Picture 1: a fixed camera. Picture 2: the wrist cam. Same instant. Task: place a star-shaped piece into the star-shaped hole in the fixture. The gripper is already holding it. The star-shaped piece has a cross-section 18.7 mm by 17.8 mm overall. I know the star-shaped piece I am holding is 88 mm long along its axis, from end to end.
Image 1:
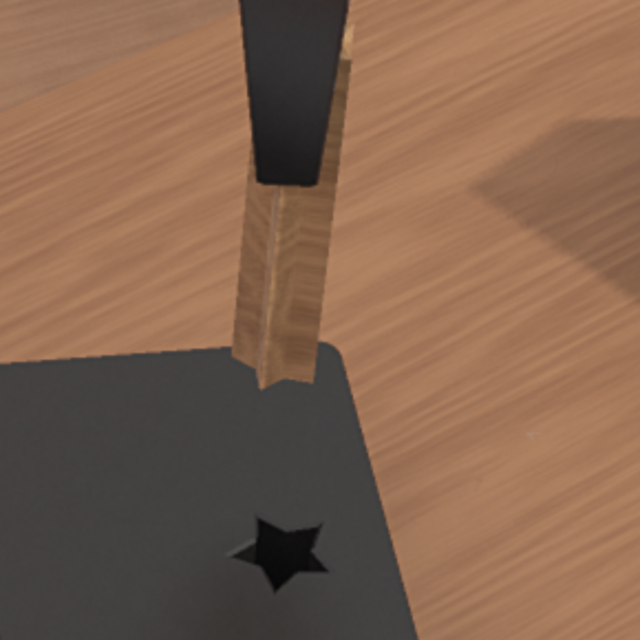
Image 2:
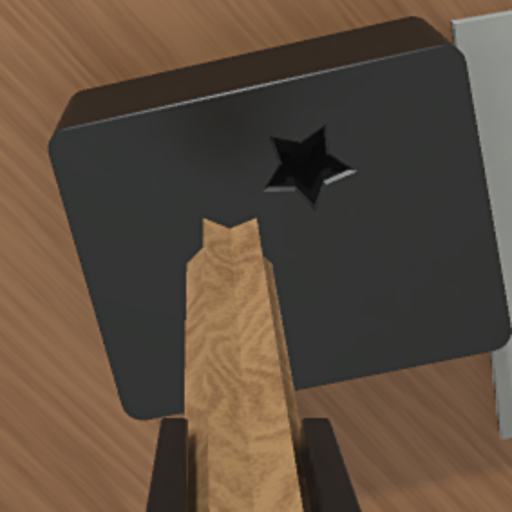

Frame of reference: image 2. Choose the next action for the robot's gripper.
Turn the star-shaped piece 13° anticlockwise, as seen from its tail end. Move the star-shaped piece 21 mm to the right and 1 mm toward the viewer. Then slide it straight in.

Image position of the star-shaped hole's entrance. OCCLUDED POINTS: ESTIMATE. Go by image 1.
(282, 550)

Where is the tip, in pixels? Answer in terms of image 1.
(277, 360)

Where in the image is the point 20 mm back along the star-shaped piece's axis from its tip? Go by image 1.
(284, 293)

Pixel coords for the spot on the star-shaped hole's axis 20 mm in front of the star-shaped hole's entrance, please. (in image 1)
(289, 487)

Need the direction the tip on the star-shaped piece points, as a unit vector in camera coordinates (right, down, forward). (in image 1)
[0.01, 0.70, 0.72]

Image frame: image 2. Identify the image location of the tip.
(229, 251)

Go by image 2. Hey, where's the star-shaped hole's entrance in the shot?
(306, 167)

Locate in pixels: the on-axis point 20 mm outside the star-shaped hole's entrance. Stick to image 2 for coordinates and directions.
(315, 199)

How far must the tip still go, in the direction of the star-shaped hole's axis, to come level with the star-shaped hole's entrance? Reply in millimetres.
37 mm

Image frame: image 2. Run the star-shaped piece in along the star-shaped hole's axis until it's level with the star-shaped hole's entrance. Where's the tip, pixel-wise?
(225, 185)

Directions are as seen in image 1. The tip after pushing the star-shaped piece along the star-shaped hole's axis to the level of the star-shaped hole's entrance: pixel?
(265, 478)
